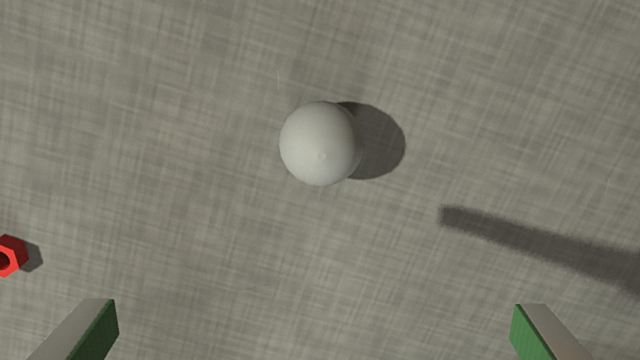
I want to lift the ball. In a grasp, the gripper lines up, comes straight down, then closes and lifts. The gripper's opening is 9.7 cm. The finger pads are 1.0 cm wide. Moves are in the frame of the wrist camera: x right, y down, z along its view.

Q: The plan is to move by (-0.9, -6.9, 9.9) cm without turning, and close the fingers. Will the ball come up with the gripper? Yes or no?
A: No
